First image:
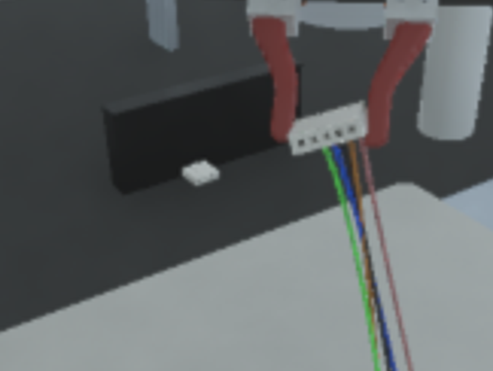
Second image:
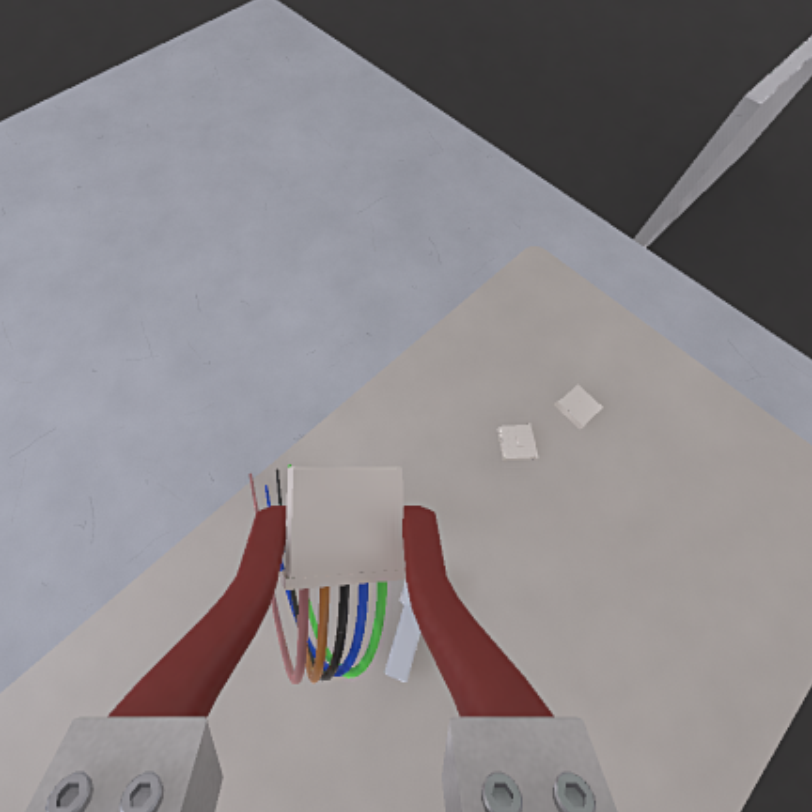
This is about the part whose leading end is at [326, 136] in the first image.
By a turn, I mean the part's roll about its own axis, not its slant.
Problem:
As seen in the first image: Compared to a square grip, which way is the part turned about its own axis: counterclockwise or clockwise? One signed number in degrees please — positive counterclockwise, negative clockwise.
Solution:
+19
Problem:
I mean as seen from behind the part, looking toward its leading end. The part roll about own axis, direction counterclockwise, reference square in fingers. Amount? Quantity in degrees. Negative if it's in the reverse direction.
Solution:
-19
